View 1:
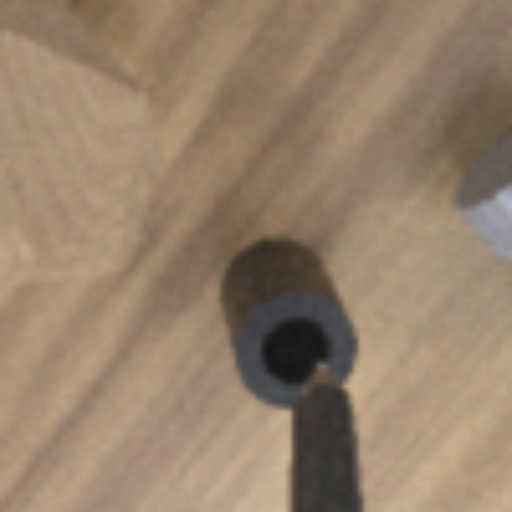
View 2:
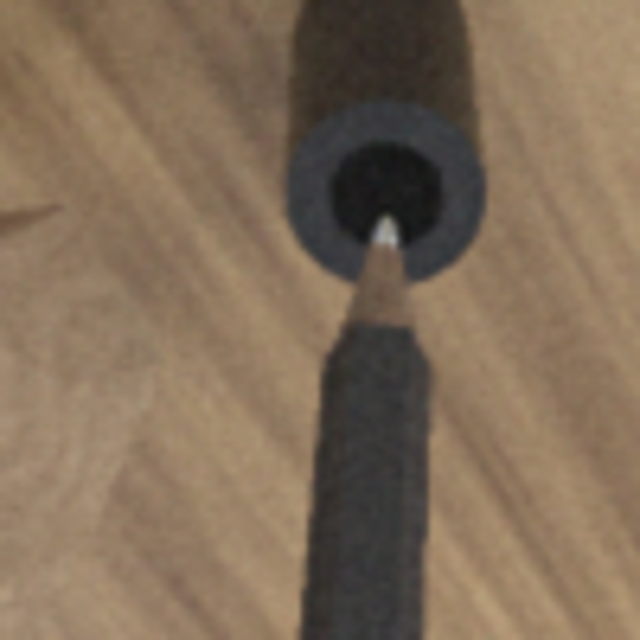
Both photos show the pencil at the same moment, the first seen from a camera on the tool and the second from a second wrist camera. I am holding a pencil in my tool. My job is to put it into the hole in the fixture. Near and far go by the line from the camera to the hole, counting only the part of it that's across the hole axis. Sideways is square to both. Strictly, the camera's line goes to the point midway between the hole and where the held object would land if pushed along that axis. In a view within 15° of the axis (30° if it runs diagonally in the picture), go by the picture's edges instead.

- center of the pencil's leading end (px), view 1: (322, 365)
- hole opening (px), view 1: (296, 352)
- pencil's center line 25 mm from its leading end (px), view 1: (324, 420)
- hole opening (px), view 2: (385, 198)
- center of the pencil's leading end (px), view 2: (386, 222)
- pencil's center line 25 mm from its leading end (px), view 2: (376, 387)
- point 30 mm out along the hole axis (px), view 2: (389, 356)
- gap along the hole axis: 11.1 mm
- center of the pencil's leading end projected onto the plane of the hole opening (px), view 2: (384, 168)
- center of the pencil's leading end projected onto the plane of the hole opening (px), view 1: (314, 344)

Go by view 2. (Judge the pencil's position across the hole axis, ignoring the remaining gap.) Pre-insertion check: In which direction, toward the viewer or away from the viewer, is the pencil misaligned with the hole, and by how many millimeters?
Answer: Toward the viewer, 3.3 mm

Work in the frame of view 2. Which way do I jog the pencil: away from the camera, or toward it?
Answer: away

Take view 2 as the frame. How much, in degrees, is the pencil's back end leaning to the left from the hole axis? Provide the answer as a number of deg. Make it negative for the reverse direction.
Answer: 3

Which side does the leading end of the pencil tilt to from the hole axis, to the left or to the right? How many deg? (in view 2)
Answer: right, 3°

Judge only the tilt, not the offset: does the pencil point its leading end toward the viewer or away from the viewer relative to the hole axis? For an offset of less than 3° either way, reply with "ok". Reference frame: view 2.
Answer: toward

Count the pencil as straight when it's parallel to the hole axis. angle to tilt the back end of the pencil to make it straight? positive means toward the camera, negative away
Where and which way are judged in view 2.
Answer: +6°

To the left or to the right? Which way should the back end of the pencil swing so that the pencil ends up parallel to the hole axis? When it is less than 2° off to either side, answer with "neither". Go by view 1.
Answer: right

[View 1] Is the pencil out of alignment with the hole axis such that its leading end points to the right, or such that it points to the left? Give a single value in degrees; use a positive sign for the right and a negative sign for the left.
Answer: 6
